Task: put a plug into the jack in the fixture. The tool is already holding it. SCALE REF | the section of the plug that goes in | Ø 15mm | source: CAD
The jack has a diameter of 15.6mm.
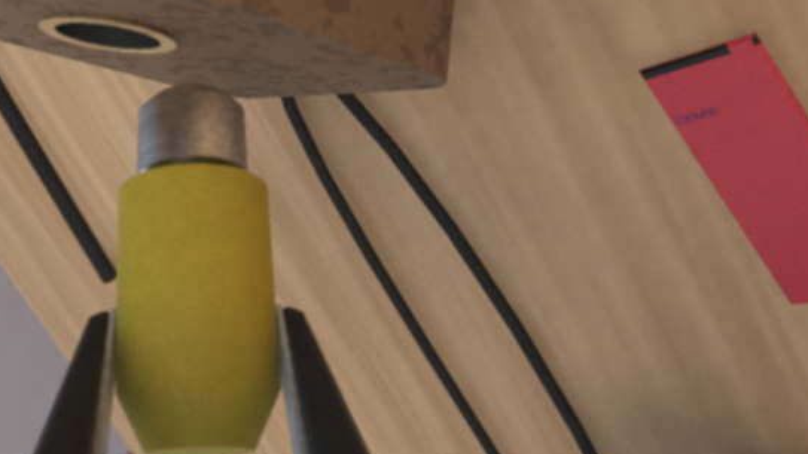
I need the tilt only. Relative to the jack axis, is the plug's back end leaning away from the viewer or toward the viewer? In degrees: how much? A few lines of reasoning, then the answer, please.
If it were straight, the plug would be seen about 82° from end-on
It's seen about 62° from end-on
Its back end leans 82 - 62 = 20° toward the viewer, so its tip points away from the viewer
=> toward, 20 deg

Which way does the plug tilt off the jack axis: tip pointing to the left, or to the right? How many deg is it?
left, 7 deg
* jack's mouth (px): (108, 36)
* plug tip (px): (190, 101)
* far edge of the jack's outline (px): (109, 47)
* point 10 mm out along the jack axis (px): (98, 104)
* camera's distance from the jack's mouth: 12.6 cm
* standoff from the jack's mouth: 8.1 mm
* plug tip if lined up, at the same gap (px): (100, 91)
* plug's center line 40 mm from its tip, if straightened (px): (152, 389)
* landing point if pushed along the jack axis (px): (198, 45)
